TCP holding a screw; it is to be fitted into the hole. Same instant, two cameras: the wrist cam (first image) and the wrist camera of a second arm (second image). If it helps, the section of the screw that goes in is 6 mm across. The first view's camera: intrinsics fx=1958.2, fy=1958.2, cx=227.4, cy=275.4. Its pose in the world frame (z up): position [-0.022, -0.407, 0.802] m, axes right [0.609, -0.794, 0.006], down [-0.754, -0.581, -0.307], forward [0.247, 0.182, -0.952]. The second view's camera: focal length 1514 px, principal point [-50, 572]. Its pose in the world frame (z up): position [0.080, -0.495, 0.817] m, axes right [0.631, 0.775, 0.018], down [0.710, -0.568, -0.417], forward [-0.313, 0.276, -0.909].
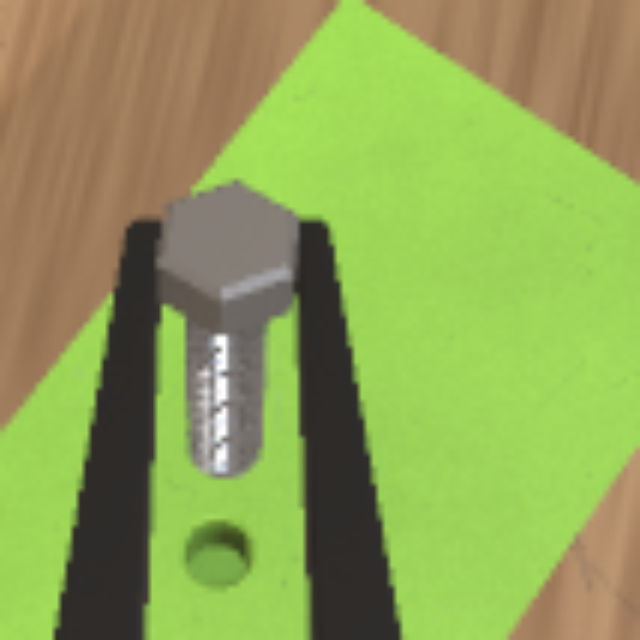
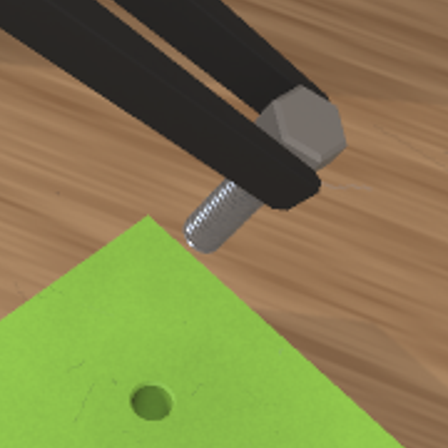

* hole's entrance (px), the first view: [217, 551]
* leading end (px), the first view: [224, 448]
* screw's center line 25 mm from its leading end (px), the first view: [228, 251]
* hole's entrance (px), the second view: [152, 400]
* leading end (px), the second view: [201, 235]
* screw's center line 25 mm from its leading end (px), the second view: [304, 129]
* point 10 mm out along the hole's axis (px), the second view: [161, 367]
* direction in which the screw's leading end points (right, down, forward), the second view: [-0.35, 0.31, 0.88]
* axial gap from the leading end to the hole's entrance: 44 mm
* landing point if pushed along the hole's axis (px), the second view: [155, 404]
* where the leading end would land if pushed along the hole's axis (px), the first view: [222, 546]
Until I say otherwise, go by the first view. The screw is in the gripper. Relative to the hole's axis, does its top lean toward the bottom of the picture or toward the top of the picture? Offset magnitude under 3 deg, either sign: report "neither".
up
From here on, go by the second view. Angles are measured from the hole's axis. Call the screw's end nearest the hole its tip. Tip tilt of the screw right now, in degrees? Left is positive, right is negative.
+20°
